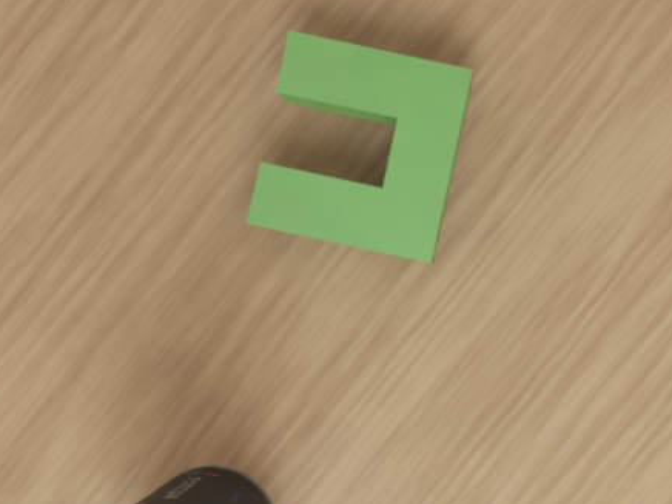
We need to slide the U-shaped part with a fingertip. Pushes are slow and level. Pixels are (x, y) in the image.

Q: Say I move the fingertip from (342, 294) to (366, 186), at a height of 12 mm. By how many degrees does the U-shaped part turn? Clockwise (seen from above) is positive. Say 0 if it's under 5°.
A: 0
